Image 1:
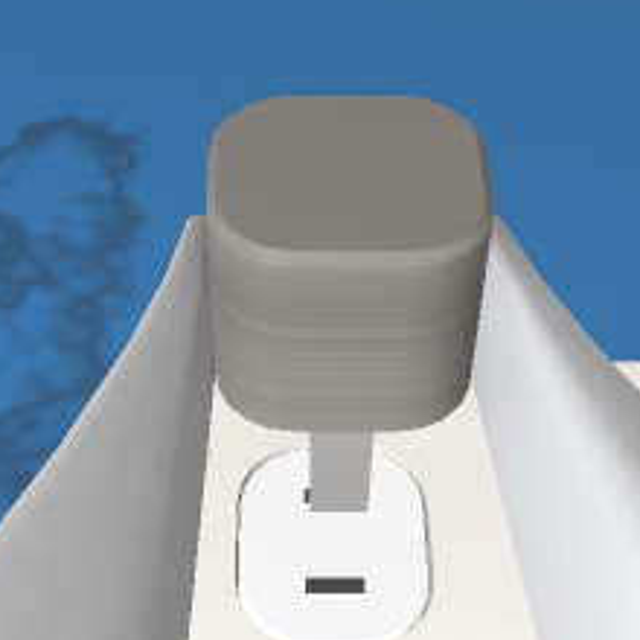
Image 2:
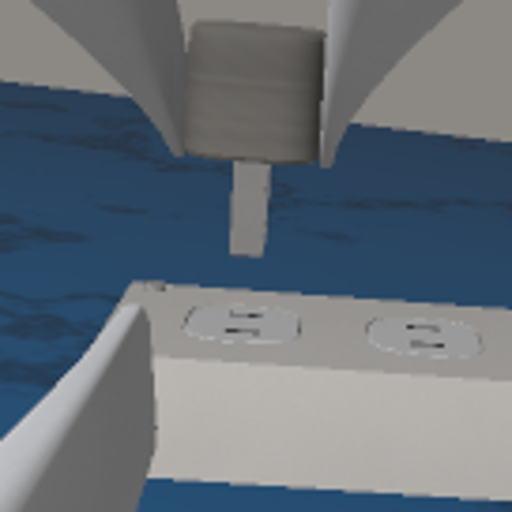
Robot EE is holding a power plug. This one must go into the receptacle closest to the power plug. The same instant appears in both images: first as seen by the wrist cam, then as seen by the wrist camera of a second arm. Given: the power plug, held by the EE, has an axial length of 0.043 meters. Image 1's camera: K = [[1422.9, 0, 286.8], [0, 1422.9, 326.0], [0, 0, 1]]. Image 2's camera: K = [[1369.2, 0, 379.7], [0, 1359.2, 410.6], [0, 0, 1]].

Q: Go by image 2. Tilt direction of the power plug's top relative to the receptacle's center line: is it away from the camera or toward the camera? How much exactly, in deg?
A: 0°
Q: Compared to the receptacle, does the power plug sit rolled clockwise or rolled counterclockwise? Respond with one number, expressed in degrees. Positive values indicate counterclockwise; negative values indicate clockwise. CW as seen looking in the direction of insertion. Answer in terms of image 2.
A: 0
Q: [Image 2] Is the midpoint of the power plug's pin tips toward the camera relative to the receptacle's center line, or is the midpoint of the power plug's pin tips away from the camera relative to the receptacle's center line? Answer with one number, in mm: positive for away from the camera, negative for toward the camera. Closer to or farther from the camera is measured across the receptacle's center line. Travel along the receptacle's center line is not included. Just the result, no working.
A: 0.1
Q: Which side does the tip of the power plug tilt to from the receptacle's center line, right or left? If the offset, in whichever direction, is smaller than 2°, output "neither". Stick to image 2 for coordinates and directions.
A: neither
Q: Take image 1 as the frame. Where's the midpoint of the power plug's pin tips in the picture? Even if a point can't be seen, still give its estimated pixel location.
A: (336, 461)
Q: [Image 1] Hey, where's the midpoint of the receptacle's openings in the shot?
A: (333, 539)
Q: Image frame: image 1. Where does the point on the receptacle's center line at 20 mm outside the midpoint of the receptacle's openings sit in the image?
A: (338, 434)
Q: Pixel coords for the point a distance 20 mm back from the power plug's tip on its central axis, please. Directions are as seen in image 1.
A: (342, 339)
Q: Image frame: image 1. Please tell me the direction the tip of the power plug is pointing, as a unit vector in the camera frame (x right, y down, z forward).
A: [0.00, 0.68, 0.73]
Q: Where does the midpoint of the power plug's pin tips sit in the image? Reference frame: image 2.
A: (248, 249)
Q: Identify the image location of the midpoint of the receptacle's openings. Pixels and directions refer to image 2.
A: (244, 323)
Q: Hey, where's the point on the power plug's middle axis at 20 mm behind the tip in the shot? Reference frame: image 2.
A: (253, 147)
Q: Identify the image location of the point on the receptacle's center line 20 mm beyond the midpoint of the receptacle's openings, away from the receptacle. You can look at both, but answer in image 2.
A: (249, 224)
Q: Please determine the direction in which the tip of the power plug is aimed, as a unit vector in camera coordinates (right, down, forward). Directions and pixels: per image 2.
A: [-0.08, 0.95, 0.31]
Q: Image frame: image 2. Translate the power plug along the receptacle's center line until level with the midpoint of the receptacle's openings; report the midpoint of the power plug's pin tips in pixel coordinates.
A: (244, 323)
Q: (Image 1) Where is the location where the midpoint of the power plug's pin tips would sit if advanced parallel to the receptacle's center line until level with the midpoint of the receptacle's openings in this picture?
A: (333, 539)
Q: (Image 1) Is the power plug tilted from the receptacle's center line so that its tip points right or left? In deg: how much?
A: 0°
